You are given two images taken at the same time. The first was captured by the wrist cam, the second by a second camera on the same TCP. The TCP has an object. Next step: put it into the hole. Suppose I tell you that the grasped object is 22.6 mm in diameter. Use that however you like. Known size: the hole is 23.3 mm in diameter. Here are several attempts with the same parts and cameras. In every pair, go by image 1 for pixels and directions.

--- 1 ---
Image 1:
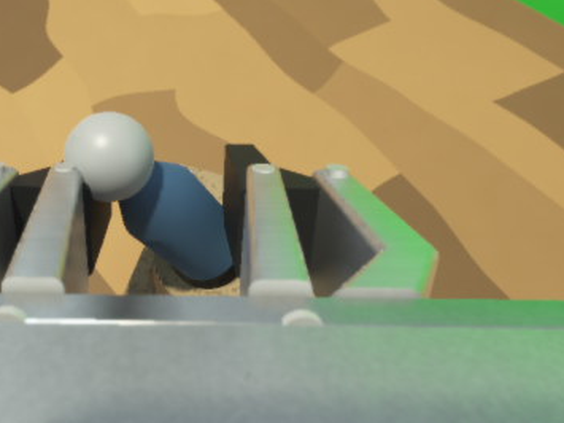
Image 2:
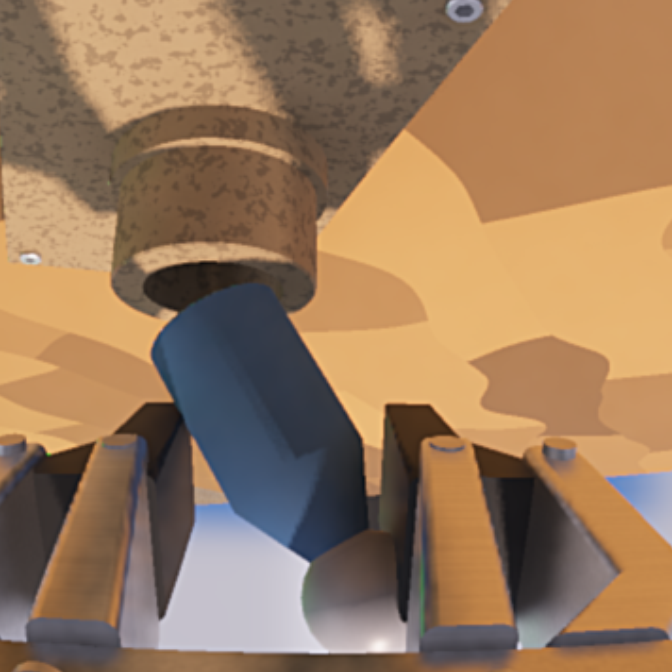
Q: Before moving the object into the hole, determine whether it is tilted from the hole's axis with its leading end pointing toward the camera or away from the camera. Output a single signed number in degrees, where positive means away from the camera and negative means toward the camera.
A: 7
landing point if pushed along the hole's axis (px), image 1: (206, 253)

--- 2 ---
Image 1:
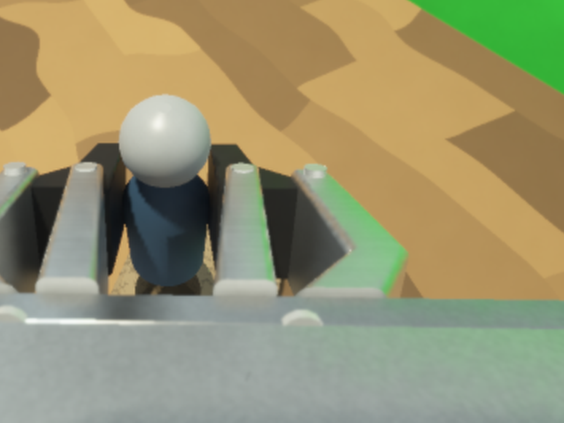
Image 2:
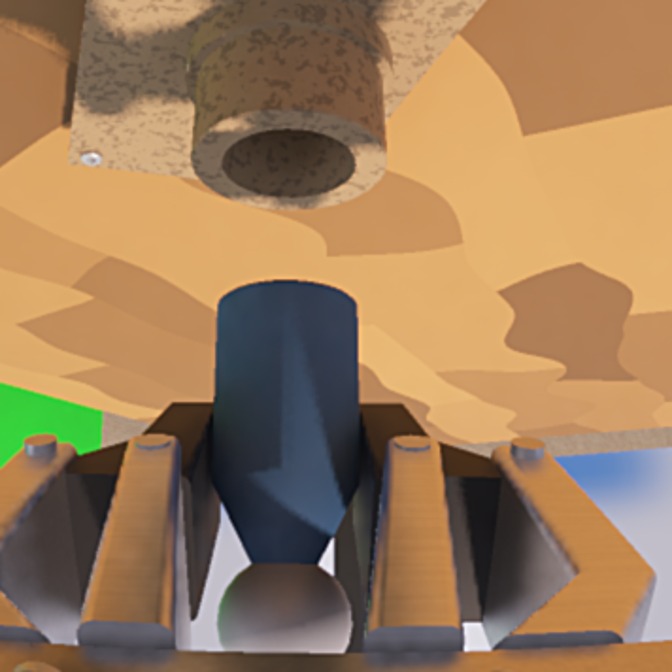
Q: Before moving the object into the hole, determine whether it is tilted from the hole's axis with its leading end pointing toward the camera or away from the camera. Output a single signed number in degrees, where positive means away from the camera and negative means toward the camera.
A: 0
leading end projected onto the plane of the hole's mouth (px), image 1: (167, 289)

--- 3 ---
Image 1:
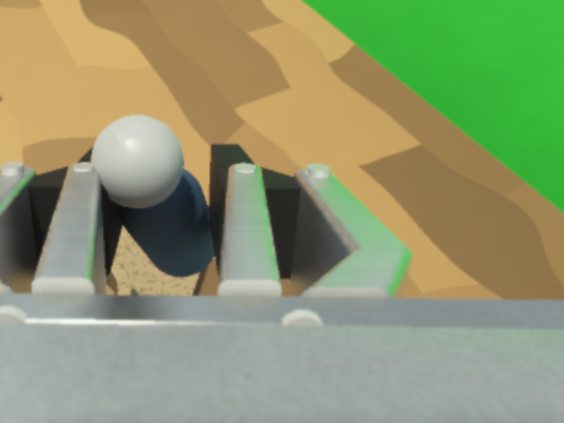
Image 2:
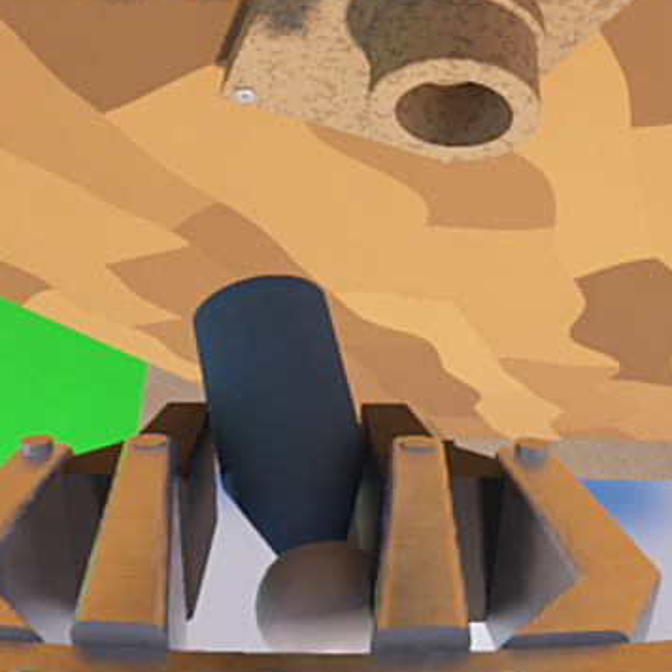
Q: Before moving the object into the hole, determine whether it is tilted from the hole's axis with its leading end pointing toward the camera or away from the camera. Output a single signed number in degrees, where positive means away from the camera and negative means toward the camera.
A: 9
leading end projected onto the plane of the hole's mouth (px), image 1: (169, 302)

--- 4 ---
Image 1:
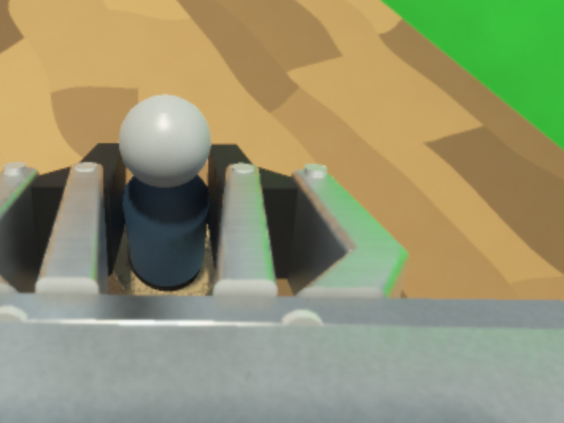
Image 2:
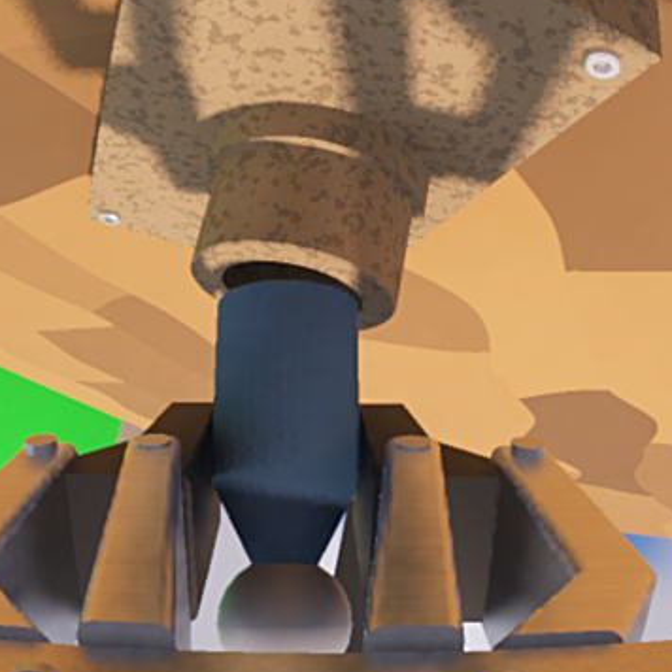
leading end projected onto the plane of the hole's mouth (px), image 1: (165, 256)
